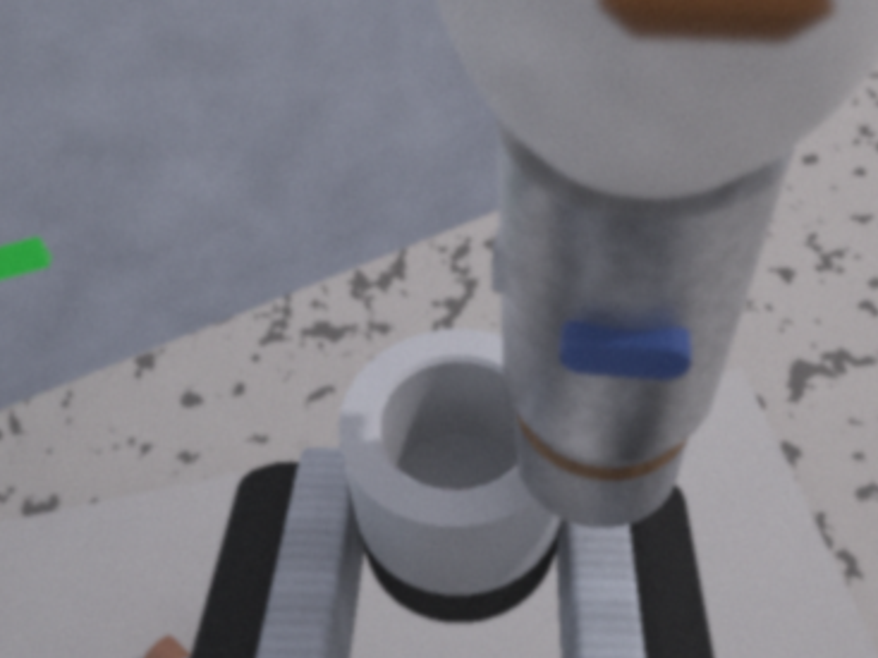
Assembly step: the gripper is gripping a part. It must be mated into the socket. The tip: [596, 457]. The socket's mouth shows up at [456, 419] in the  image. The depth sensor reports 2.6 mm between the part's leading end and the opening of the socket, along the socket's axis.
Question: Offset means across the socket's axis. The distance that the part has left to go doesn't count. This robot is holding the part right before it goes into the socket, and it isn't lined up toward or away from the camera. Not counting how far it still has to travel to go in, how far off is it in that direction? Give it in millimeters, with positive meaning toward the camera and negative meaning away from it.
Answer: +4.8 mm

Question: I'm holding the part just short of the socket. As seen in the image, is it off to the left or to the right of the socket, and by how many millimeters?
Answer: To the right, 13.7 mm

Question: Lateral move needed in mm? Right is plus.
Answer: -13.7 mm

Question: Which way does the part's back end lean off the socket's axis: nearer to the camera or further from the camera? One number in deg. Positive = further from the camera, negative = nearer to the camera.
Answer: -2

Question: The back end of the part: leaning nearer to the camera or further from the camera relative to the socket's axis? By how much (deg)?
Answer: nearer, 2°

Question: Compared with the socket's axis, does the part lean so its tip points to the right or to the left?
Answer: right

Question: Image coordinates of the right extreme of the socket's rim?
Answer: [532, 424]

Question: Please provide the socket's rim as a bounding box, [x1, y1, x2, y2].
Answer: [379, 358, 532, 487]

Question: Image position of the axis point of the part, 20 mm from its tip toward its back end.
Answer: [615, 323]

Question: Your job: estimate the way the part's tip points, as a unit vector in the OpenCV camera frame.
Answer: [0.03, 0.62, 0.78]

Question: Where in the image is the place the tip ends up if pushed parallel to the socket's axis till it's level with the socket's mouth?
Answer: [593, 471]
